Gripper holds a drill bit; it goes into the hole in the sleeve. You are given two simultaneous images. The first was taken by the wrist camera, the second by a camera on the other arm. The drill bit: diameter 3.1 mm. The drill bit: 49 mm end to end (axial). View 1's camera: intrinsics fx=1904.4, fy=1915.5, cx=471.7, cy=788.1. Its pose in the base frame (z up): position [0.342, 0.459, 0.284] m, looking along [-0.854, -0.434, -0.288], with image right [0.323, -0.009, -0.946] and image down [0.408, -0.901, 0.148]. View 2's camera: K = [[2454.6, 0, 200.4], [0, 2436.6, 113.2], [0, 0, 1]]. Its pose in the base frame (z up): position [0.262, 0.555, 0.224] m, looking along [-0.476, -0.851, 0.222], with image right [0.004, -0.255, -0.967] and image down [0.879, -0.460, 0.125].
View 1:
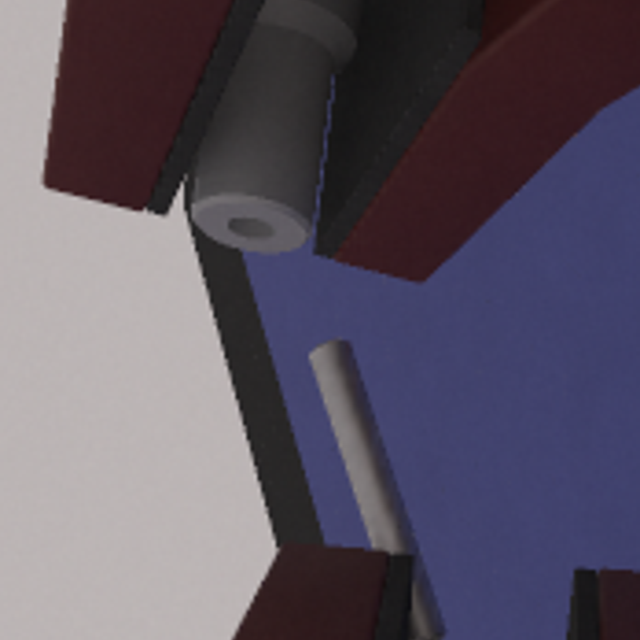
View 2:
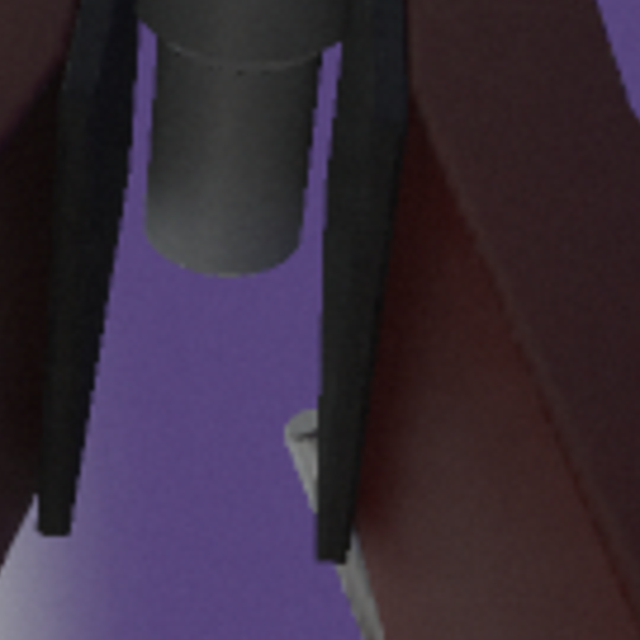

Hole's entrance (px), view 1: (251, 228)
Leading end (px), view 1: (329, 347)
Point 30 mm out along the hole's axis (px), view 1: (195, 635)
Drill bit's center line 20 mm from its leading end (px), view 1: (417, 614)
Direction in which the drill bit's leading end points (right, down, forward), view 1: [-0.31, -0.94, 0.11]
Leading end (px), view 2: (307, 421)
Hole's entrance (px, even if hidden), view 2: (221, 235)
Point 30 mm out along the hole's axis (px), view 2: (184, 628)
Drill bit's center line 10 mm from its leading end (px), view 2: (361, 562)
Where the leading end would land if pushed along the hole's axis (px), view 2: (323, 291)
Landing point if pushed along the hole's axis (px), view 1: (344, 224)
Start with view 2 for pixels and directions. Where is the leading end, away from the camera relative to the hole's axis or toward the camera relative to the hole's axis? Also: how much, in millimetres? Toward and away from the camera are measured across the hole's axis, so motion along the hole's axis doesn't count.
Toward, 4.3 mm
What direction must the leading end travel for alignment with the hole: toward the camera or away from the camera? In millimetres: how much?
Away, 4.3 mm
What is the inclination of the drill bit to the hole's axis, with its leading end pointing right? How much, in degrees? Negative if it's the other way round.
-23.9
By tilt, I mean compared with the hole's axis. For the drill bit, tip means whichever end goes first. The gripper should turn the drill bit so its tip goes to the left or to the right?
So the tip goes to the right.
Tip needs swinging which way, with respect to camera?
Toward the camera.
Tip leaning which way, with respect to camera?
Away from the camera.
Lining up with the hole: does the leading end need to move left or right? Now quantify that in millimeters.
Left, 5.9 mm
